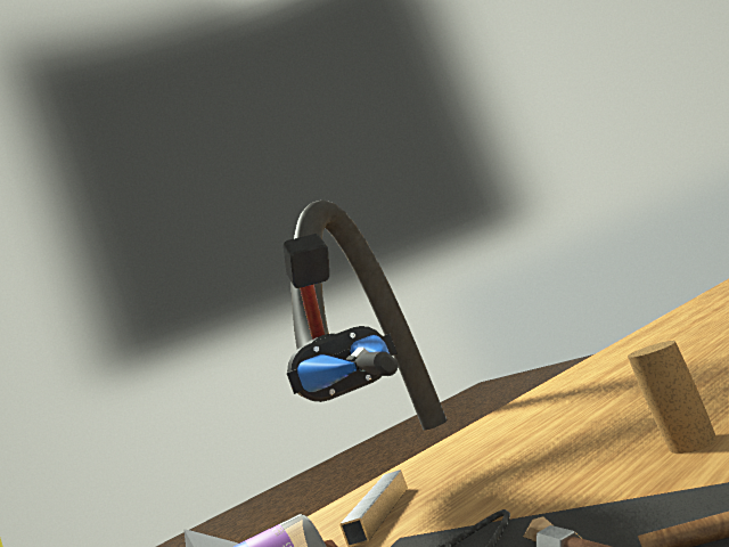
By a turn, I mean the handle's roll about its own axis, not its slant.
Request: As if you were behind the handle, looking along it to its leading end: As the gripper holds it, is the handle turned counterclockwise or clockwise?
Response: clockwise
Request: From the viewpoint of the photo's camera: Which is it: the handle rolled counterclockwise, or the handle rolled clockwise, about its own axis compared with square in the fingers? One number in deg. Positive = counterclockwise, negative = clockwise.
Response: 27
